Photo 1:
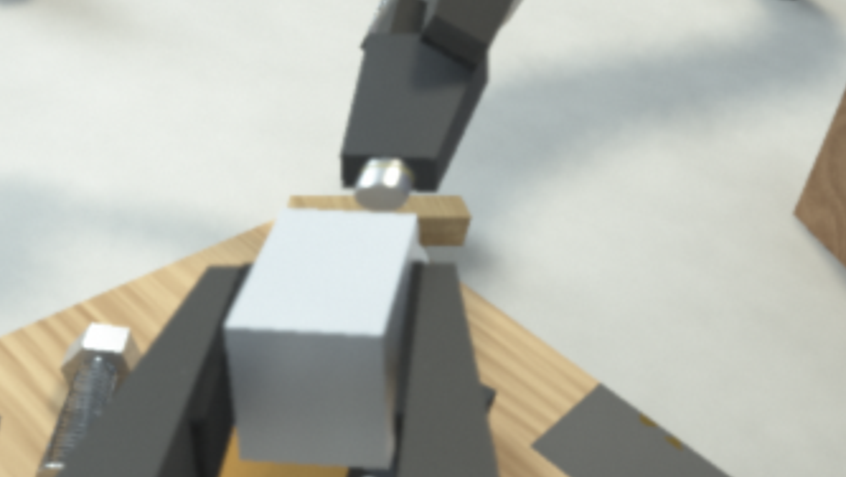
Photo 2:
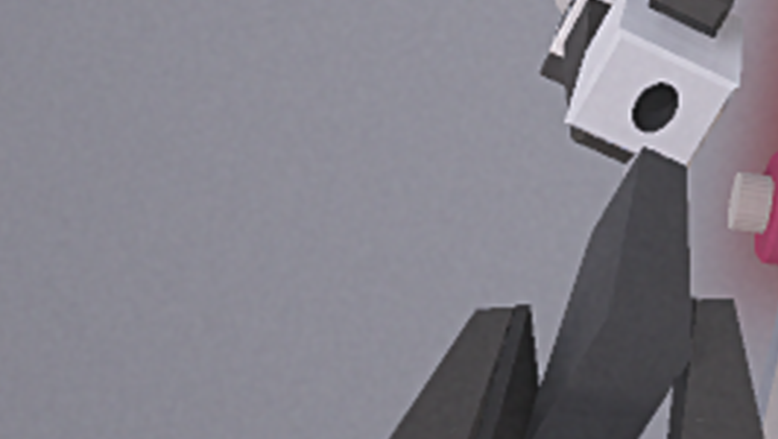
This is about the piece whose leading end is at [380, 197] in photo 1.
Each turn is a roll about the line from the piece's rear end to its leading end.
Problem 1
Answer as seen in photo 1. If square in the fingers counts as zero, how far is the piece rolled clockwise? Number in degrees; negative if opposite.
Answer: -31

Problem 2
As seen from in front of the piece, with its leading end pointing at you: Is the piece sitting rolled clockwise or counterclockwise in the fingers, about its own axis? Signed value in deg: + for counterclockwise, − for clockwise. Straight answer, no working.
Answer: 31

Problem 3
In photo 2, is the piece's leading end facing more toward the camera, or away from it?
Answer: Away

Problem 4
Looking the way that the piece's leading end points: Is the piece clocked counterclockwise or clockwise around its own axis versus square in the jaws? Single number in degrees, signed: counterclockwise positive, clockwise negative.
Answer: -31
